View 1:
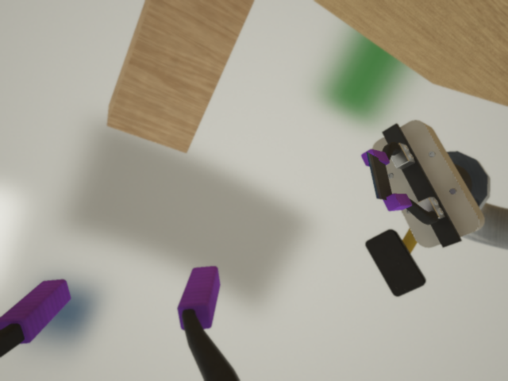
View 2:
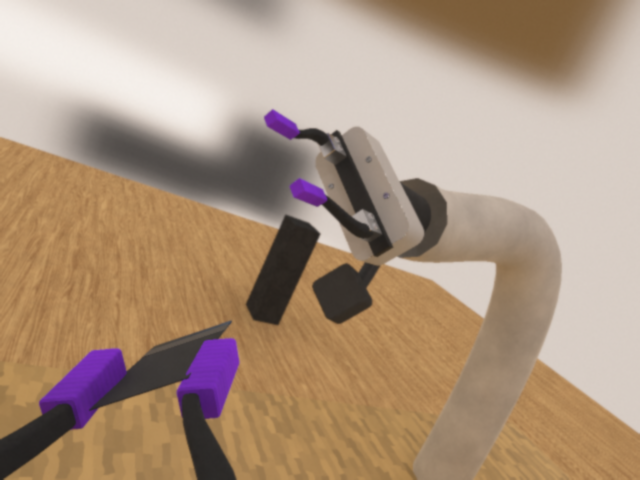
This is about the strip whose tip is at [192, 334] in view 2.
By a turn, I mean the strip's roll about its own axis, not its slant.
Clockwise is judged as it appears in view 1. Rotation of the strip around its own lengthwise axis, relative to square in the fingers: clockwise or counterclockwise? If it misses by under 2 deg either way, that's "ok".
Clockwise
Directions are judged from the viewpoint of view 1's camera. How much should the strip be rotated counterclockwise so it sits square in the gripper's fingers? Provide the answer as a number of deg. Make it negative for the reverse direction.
14
